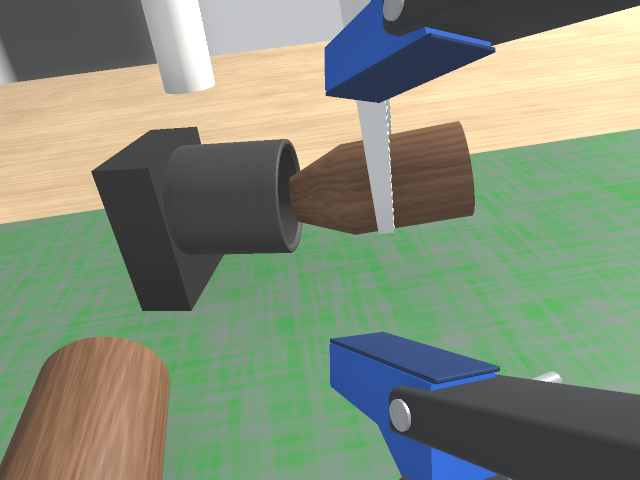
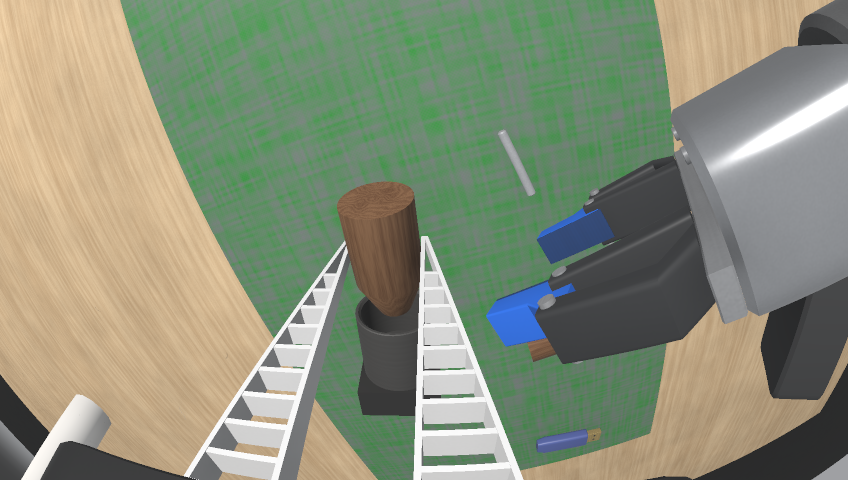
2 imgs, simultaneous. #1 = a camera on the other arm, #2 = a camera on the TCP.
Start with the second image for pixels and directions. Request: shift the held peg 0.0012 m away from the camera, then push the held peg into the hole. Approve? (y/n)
No. That move goes the wrong way. Tilt the held peg's back end 5° right and 6° away from the camera, pivoting on its tip. Move the held peg 0.0012 m toward the camera. Then slide it straight in.
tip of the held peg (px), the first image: (295, 199)
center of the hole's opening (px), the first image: (291, 196)
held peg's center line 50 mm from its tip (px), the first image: (449, 171)
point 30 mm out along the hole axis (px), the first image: (383, 192)
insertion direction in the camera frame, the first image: [-0.98, 0.03, 0.17]
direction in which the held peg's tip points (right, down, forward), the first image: [-0.97, 0.16, 0.17]
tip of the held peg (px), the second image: (395, 304)
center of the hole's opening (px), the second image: (395, 308)
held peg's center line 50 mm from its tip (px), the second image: (377, 209)
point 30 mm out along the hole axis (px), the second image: (390, 250)
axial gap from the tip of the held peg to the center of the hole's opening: 0.0012 m
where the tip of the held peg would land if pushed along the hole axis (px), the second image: (395, 306)
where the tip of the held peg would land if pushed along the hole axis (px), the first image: (292, 199)
